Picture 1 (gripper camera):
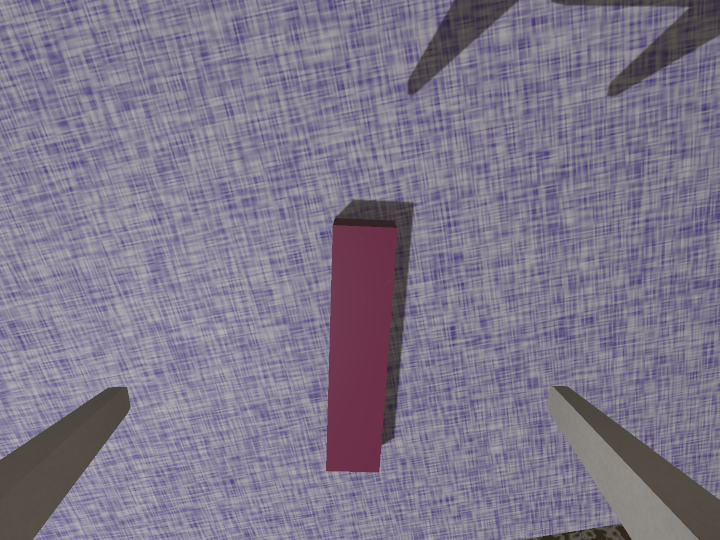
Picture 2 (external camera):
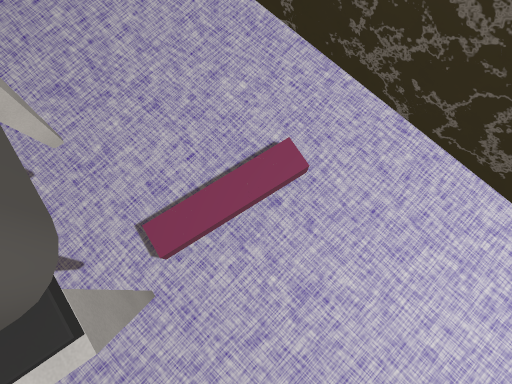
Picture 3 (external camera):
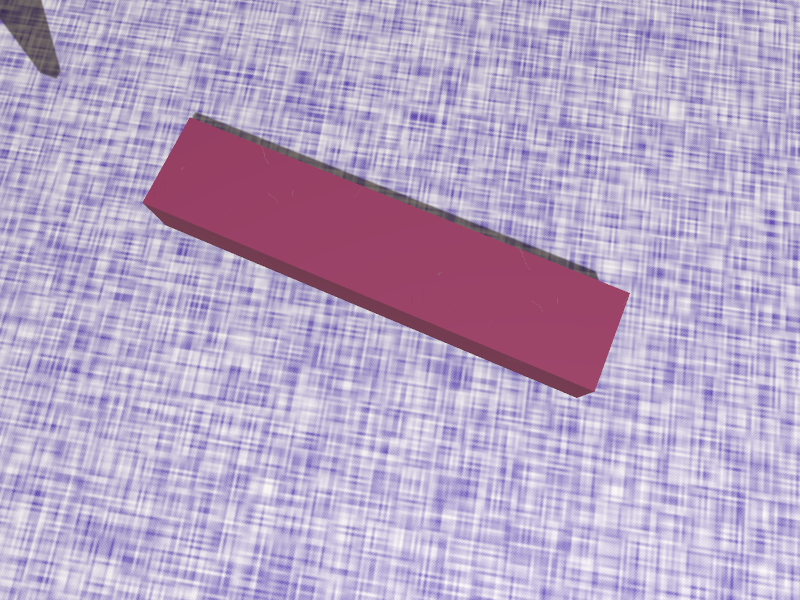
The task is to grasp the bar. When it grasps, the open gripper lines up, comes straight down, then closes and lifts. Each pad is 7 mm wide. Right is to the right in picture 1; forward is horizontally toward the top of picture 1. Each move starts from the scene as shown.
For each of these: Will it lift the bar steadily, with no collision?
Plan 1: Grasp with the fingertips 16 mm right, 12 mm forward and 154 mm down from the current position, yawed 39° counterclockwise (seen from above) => No.
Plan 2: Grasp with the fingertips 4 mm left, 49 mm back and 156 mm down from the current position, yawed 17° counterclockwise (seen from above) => Yes.
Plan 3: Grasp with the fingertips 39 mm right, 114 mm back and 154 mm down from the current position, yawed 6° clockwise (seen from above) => No.
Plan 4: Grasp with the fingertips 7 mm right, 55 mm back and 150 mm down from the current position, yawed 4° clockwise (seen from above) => Yes.
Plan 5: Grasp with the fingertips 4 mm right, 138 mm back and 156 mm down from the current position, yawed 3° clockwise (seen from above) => Yes.
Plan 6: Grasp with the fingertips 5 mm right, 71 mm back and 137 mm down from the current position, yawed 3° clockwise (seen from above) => No.
